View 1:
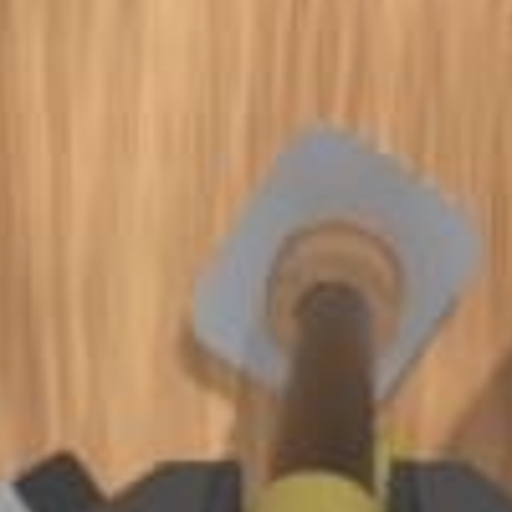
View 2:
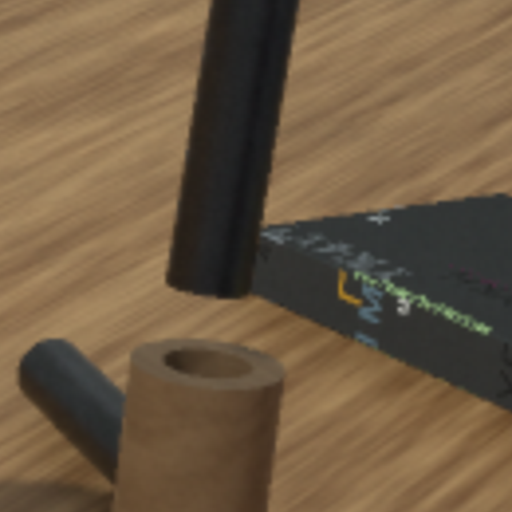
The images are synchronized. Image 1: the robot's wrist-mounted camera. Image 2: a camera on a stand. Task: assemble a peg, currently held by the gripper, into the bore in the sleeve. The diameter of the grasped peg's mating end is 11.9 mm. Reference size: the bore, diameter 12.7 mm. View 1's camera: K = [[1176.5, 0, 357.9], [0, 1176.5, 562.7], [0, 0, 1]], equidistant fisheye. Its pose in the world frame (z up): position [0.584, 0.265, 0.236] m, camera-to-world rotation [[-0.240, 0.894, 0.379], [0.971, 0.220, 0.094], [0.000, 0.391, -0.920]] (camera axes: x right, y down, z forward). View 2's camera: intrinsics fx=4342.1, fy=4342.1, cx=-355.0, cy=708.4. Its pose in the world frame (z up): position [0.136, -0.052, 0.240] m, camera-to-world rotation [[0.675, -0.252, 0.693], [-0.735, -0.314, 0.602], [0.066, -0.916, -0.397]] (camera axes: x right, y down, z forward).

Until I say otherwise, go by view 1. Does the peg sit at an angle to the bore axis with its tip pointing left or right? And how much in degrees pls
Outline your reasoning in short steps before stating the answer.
Tip at [335, 319]
50 mm back along its center line: [323, 448]
If it were straight, that would be at [326, 406]
The difference has a component of 4.2 px left
At about 9.01 px/mm, that's 4.2 / 9.01 = 0.5 mm
Its tail end leans asin(0.5 / 50) = 1° that way, so its tip points right
=> Right, 1 deg

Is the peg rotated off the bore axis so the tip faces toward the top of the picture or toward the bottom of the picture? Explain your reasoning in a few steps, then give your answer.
Tip at [335, 319]
50 mm back along its center line: [323, 448]
If it were straight, that would be at [326, 406]
The difference has a component of 42.2 px toward the bottom of the picture
At about 8.63 px/mm, that's 42.2 / 8.63 = 4.9 mm
Its tail end leans asin(4.9 / 50) = 6° that way, so its tip points toward the top of the picture
=> Up

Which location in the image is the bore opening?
[332, 318]

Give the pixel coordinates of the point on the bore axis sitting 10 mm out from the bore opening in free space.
[331, 331]

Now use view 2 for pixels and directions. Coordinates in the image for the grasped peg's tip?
[207, 287]

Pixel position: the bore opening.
[207, 363]

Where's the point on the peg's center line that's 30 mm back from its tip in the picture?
[243, 73]

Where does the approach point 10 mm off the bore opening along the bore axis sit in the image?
[216, 295]

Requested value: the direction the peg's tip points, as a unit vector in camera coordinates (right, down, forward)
[-0.12, 0.94, 0.32]

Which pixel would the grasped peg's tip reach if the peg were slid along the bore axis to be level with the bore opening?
[197, 366]

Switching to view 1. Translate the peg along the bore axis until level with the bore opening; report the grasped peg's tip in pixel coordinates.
[336, 305]

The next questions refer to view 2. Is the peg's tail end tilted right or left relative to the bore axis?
Right

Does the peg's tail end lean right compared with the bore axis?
Yes
